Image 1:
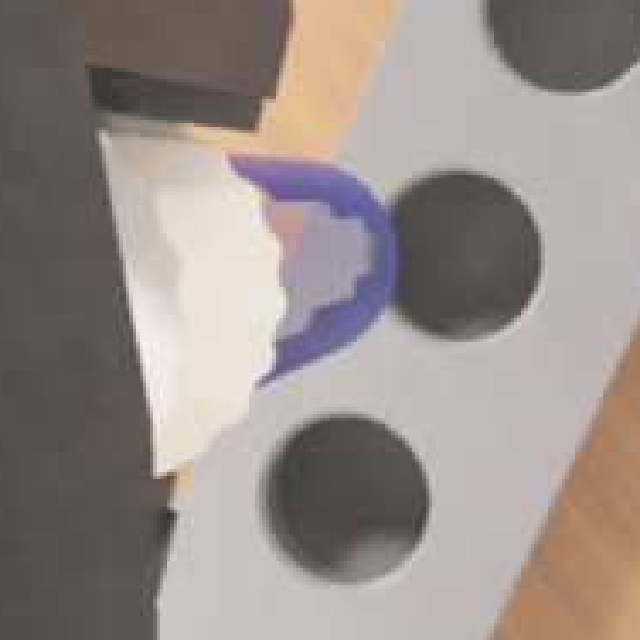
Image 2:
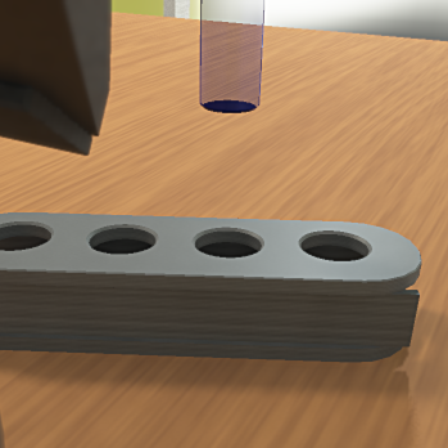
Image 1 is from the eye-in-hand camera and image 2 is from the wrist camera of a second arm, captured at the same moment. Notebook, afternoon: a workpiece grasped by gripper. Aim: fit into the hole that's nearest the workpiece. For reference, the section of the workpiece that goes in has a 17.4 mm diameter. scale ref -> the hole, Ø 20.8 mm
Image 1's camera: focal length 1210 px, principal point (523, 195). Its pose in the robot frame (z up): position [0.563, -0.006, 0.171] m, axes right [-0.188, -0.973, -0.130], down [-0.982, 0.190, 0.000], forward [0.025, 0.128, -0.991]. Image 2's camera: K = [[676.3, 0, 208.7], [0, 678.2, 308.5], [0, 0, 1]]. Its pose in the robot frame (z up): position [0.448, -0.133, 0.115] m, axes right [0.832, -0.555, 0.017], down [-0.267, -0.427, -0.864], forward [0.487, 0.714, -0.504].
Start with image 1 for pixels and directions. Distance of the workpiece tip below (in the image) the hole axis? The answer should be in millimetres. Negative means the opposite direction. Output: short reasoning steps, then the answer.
Tip at (304, 258), hole at (456, 256)
Gap along the axis ≈ 39.6 mm
Pushed straight in, it lands at (405, 241)
Its miss has a component of 15.3 px toward the top of the picture
Scale that way ≈ 8.31 px/mm
Offset = 15.3 / 8.31 = 1.8 mm
Final answer: -1.8
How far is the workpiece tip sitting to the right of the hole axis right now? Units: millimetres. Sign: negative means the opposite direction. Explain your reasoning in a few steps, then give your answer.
Tip at (304, 258), hole at (456, 256)
Gap along the axis ≈ 39.6 mm
Pushed straight in, it lands at (405, 241)
Its miss has a component of 51.5 px to the left
Scale that way ≈ 8.12 px/mm
Offset = 51.5 / 8.12 = 6.3 mm
Final answer: -6.3
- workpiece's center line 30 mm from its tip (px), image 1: (159, 282)
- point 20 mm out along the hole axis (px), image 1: (421, 266)
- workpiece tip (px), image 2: (229, 106)
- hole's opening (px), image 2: (228, 241)
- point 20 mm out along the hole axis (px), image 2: (230, 179)
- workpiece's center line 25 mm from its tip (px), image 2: (232, 12)
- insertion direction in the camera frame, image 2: [-0.02, 0.86, 0.50]
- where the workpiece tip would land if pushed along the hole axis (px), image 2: (225, 233)
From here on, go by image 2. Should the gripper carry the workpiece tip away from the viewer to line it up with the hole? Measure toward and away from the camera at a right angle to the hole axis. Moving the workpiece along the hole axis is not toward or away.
no
